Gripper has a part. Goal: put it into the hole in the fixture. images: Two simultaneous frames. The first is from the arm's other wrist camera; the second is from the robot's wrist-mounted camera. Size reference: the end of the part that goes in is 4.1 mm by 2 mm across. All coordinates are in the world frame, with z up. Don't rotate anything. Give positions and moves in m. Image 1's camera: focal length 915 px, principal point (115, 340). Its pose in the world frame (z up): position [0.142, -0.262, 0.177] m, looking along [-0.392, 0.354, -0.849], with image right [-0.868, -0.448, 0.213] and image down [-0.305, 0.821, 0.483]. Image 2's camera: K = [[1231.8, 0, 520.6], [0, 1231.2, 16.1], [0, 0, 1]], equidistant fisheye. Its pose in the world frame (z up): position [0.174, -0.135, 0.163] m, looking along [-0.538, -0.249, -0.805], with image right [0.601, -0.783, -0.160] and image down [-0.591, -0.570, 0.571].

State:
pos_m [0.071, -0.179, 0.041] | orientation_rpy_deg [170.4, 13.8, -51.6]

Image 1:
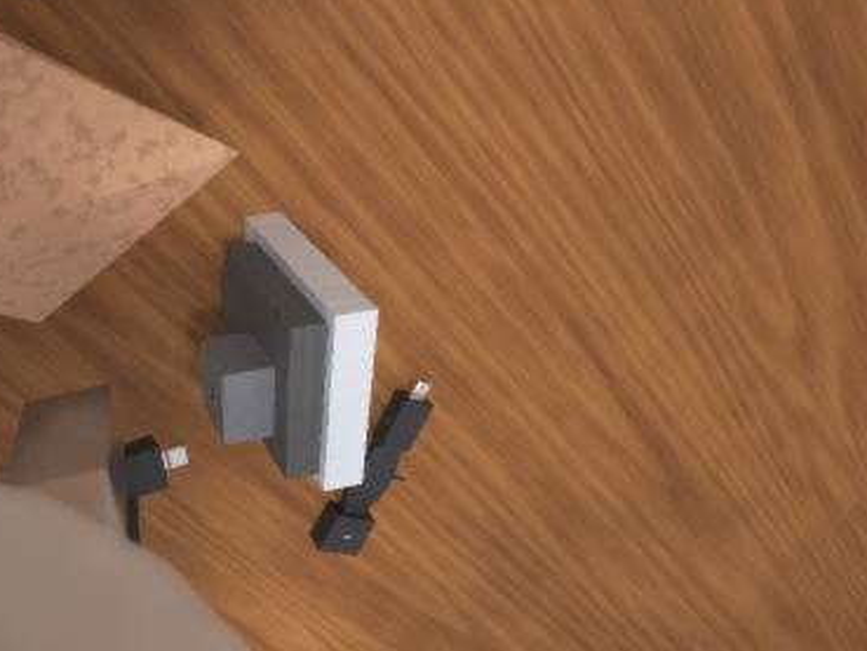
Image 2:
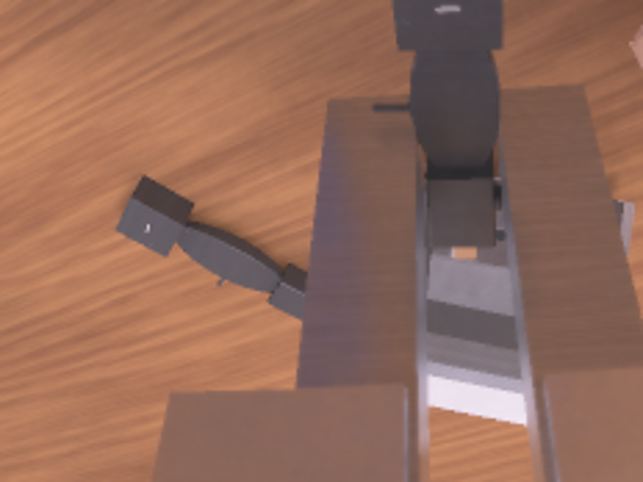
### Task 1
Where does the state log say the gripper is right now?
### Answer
[0.071, -0.179, 0.041]
